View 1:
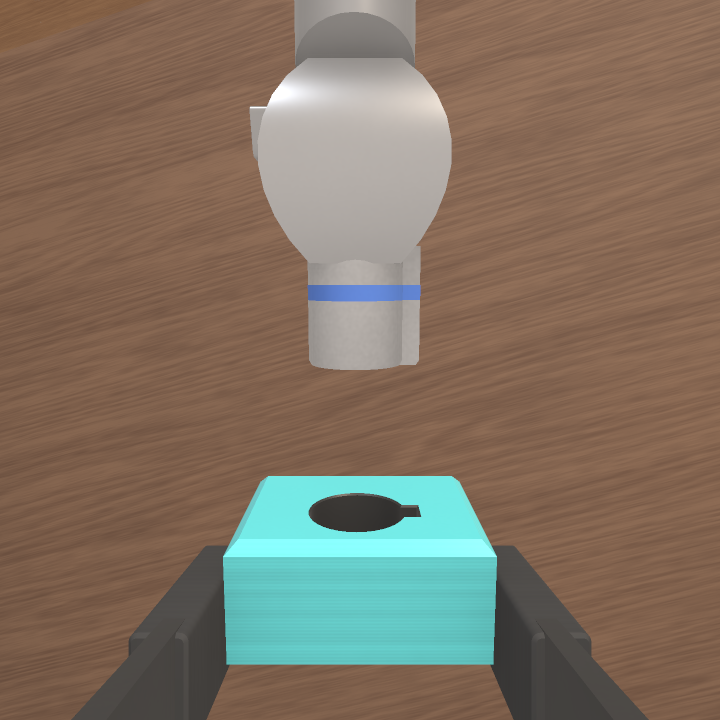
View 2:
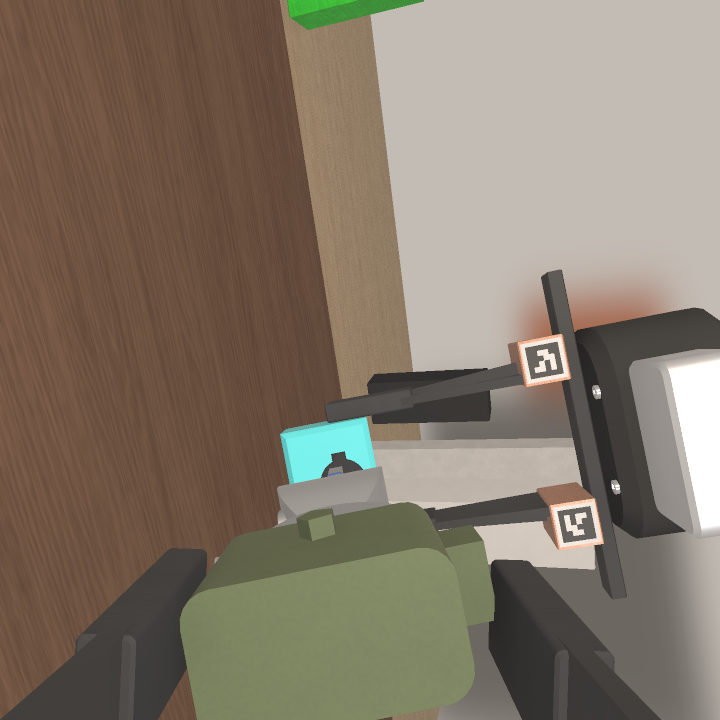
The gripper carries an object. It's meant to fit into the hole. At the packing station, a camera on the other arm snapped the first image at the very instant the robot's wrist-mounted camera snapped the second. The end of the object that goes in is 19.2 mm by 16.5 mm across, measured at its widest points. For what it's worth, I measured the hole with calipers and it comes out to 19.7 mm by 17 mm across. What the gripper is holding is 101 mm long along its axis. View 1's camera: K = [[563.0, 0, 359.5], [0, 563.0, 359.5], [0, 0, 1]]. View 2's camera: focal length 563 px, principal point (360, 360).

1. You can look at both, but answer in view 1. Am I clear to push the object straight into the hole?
Yes. It's lined up and straight, so slide it straight in.
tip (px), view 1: (355, 363)
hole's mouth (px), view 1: (356, 510)
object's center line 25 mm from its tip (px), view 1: (355, 217)
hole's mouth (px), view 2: (343, 481)
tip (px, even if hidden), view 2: (341, 498)
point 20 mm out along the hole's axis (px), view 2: (342, 493)
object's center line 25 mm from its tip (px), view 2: (340, 518)
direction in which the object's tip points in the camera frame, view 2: [-0.01, 0.01, 1.00]
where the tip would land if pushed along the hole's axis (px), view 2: (343, 482)
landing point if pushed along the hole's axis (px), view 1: (356, 510)
